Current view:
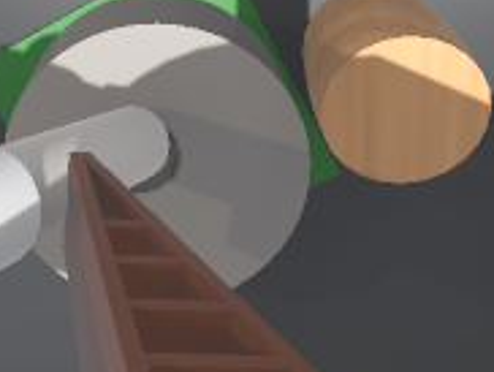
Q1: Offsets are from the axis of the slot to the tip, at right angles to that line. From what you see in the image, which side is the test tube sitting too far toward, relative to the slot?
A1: The left
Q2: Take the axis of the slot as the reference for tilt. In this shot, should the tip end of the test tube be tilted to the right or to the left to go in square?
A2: It should be tilted to the left.
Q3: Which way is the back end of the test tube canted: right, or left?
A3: It's canted left.
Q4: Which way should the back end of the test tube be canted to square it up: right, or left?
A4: It should be canted right.
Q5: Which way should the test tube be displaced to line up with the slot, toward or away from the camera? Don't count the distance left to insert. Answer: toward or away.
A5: away
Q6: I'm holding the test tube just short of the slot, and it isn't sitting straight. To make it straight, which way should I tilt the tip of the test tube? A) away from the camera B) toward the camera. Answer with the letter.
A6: B
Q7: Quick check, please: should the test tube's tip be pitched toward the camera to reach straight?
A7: Yes
